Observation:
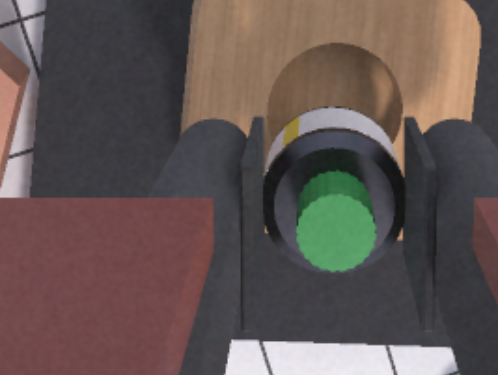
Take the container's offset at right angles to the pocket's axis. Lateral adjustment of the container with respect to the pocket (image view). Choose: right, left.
Right
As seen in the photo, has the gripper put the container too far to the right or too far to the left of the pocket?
It has put it too far to the left.
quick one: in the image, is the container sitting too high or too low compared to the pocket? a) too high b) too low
b
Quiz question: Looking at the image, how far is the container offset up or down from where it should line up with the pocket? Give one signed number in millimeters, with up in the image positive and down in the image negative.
-9.1 mm
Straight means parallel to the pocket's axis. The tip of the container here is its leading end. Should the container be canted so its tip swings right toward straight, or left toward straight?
Left
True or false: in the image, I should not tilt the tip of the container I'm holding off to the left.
False
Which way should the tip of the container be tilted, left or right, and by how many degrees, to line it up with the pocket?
Left, 10 degrees
